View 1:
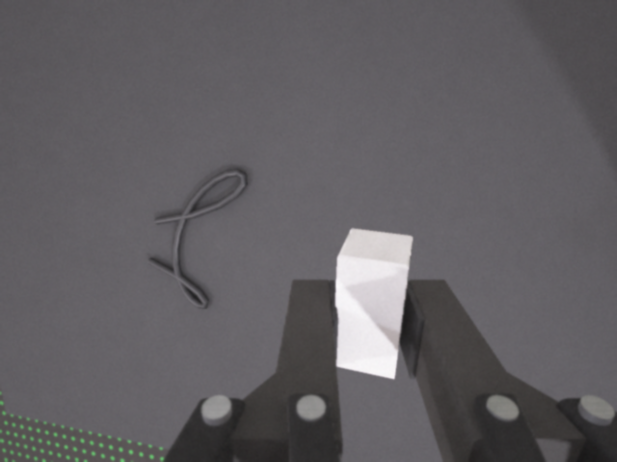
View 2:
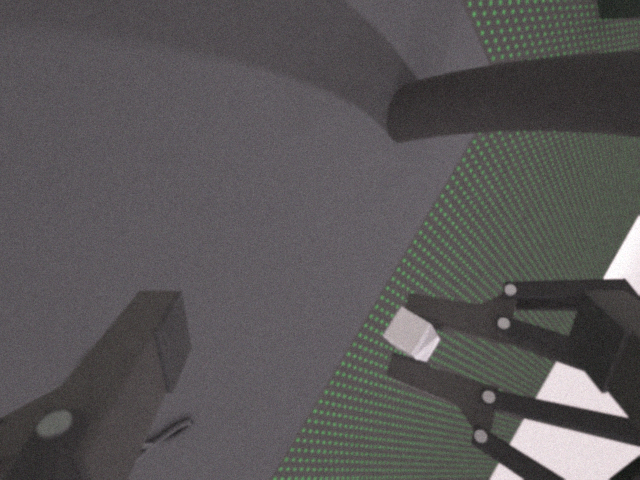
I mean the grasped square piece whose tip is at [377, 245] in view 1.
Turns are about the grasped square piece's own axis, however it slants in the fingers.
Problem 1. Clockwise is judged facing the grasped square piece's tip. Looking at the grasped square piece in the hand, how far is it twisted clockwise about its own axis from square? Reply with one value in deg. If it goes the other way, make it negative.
17

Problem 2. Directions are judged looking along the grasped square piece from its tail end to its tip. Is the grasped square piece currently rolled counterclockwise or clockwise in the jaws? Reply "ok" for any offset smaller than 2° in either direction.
counterclockwise

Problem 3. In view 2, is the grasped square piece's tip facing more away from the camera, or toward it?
toward

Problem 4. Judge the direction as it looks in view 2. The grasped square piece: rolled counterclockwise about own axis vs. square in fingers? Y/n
no
